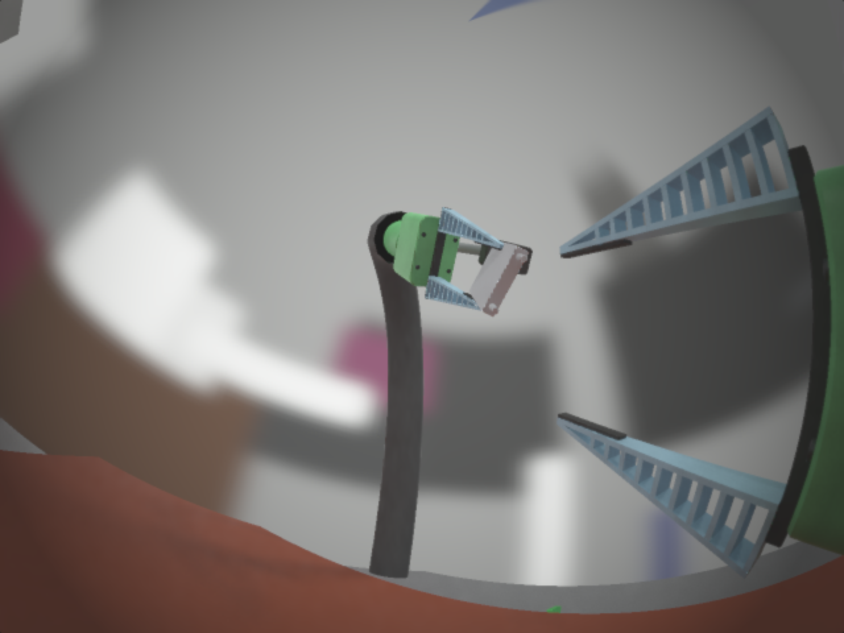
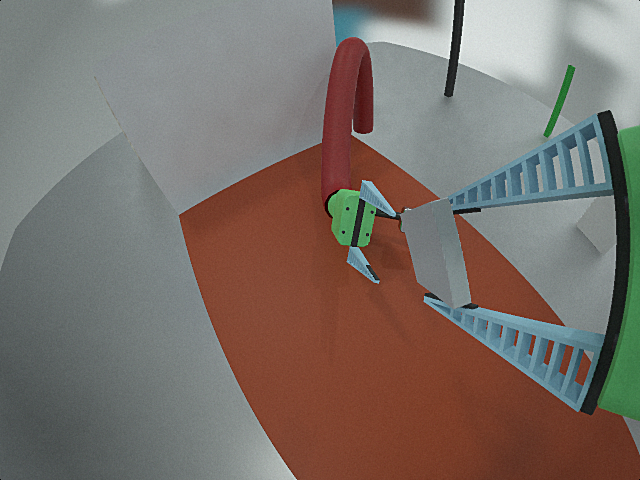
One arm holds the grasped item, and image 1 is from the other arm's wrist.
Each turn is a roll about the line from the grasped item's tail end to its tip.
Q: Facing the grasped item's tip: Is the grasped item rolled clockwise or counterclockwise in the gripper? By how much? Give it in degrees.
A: Clockwise, 16°

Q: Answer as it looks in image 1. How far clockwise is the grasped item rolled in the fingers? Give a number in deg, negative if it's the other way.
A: 16

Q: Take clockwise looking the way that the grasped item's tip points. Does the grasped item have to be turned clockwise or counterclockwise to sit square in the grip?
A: Clockwise

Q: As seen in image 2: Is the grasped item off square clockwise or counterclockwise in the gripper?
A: Counterclockwise

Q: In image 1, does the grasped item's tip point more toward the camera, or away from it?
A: Toward
